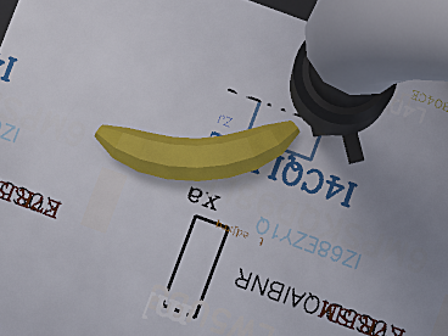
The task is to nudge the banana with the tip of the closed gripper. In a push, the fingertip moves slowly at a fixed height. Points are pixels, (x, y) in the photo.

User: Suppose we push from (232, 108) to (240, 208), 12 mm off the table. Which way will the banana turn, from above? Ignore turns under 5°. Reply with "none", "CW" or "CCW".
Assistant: CW

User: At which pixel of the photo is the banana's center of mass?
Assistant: (197, 152)
